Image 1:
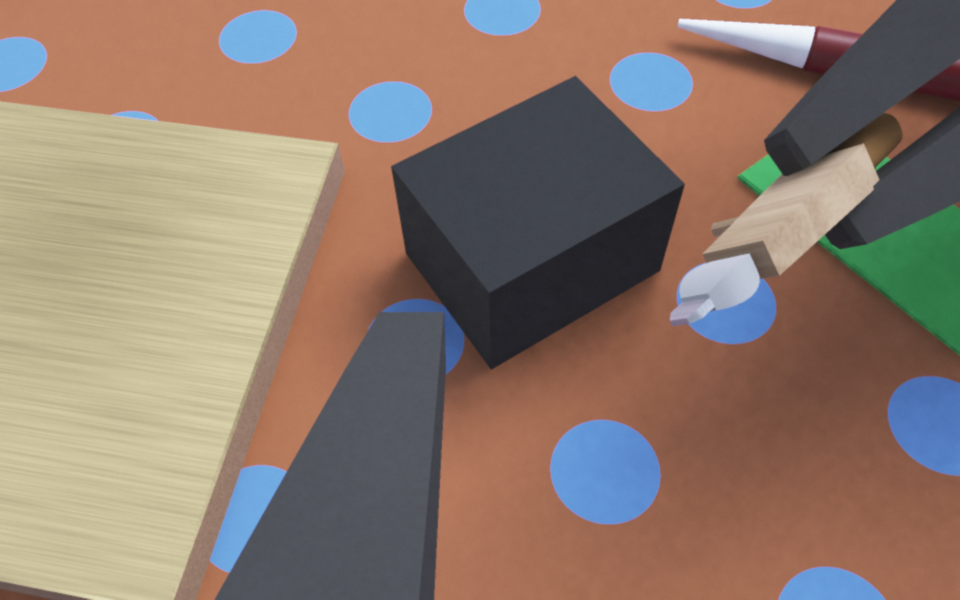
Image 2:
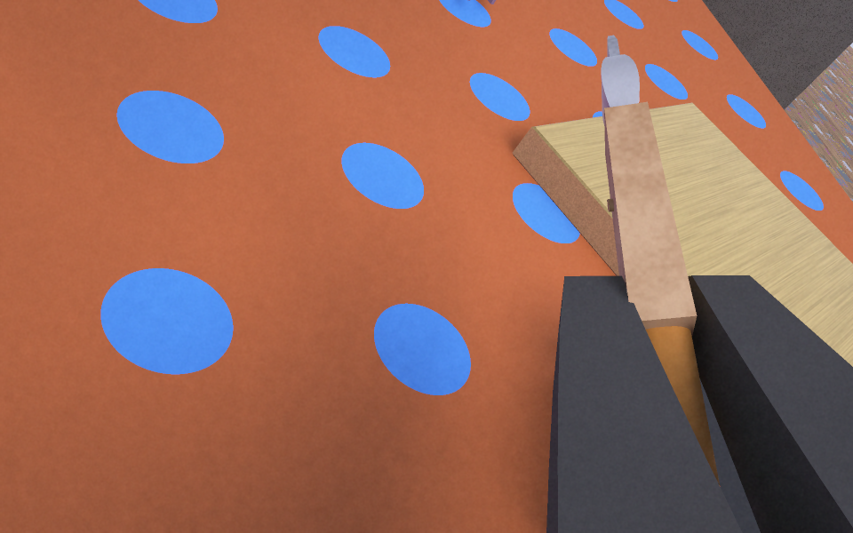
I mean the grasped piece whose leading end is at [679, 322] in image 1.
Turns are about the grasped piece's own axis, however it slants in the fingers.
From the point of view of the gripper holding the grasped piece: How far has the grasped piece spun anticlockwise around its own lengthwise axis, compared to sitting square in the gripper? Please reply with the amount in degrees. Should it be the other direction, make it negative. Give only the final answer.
12.1
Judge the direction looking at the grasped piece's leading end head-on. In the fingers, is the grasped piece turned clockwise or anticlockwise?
Clockwise
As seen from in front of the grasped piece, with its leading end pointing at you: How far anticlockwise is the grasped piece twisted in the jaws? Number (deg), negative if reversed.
-12.1
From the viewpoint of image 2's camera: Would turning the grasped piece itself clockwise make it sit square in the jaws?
Yes
